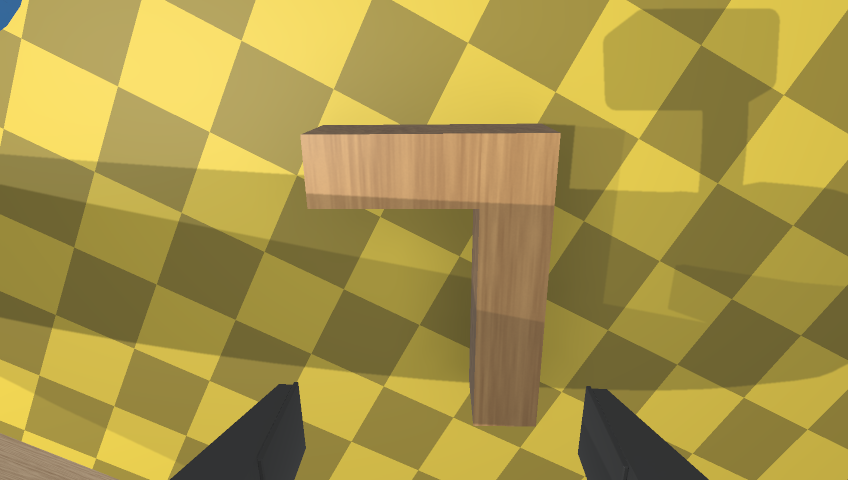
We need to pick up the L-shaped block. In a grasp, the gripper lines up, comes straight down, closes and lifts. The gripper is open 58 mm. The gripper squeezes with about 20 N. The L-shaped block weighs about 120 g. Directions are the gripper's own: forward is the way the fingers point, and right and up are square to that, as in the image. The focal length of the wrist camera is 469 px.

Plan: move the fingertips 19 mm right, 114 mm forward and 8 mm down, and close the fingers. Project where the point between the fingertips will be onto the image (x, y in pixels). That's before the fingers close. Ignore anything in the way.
(483, 255)

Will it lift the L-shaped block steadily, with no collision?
Yes.

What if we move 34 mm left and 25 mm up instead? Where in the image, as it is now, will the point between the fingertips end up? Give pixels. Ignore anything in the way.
(263, 310)
